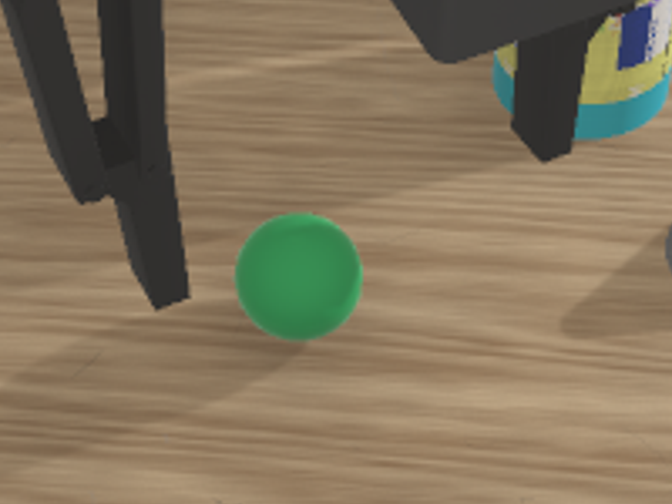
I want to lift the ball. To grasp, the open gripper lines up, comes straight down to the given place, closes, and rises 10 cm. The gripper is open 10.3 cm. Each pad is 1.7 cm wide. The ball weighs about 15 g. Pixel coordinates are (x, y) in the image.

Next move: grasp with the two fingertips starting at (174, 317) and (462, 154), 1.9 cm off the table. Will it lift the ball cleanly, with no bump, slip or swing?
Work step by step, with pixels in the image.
Way in: clear.
The fingers overlap it by 1.7 cm from their tips.
Width at the pads: 3.5 cm
Once gripped, the pads press on it about 15° from head-on.
Weight: about 15 g
Center of mass: (298, 277), 0.8 cm horizontally from the middle of where it's gripped
The pads can hold that.
Answer: Yes.
